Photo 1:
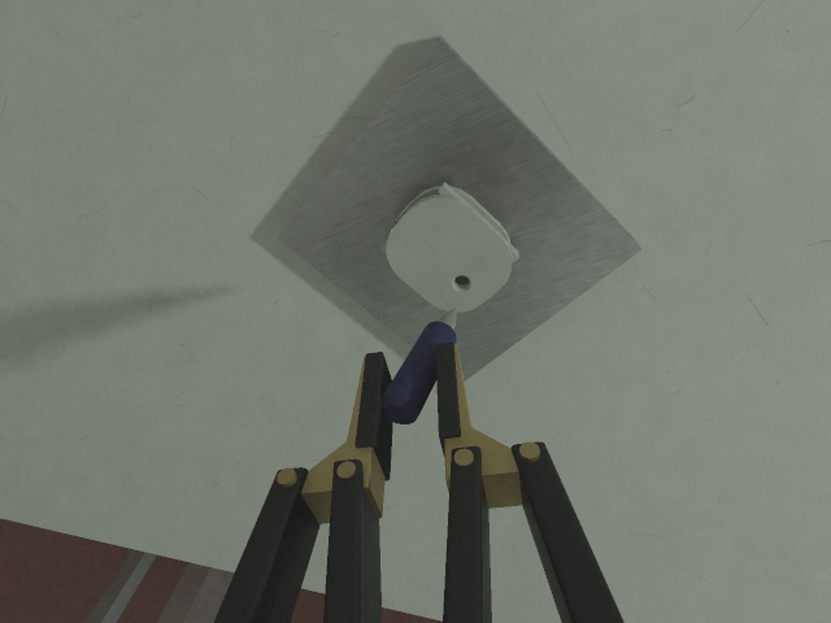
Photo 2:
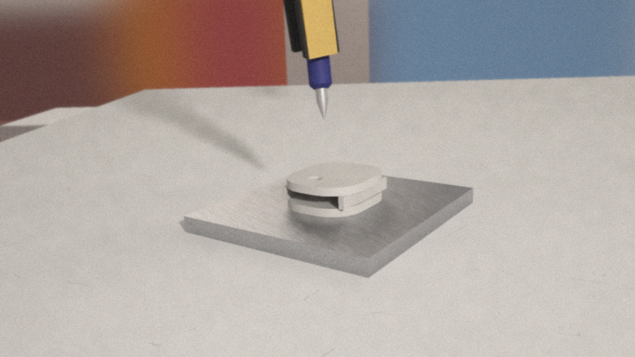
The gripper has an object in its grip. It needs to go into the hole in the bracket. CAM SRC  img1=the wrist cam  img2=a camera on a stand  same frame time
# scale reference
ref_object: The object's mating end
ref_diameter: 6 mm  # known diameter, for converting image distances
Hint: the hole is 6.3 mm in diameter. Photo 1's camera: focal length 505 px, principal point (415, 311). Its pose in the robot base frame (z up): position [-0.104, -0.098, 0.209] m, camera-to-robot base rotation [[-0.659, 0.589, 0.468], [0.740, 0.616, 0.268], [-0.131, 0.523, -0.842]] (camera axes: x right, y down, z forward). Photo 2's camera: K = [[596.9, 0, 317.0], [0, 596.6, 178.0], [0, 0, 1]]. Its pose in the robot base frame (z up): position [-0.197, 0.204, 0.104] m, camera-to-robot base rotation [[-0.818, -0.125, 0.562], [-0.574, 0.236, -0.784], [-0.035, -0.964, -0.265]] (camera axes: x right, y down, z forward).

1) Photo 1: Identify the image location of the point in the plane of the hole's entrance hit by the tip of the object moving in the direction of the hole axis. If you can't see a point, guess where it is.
(459, 270)
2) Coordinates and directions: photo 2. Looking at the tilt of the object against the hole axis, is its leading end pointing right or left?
right
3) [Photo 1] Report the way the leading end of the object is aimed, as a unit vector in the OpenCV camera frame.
[0.36, -0.53, 0.77]
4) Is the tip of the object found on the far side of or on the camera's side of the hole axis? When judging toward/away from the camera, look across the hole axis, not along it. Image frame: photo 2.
far side
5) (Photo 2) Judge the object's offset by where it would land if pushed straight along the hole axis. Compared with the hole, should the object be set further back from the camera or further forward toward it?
Further forward
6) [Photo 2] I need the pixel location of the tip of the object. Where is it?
(324, 119)
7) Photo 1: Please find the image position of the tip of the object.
(455, 308)
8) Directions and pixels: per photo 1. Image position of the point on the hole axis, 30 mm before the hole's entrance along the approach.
(457, 322)
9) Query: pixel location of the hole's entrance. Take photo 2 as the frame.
(314, 178)
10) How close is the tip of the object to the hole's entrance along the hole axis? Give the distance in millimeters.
30.1 mm
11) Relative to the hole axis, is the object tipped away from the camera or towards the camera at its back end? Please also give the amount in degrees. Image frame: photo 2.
13° away
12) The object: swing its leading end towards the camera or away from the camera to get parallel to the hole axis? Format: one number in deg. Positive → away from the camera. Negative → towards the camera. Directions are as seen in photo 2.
13
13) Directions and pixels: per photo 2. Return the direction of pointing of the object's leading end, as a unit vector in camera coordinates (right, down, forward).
[0.10, 0.99, 0.04]
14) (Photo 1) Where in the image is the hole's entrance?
(461, 283)
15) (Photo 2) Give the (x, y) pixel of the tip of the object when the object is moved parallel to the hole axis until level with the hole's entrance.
(326, 177)
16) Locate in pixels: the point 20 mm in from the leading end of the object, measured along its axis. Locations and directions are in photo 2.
(320, 79)
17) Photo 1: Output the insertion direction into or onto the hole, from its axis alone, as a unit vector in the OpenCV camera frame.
[0.13, -0.52, 0.84]
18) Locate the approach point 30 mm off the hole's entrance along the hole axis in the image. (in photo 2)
(312, 120)
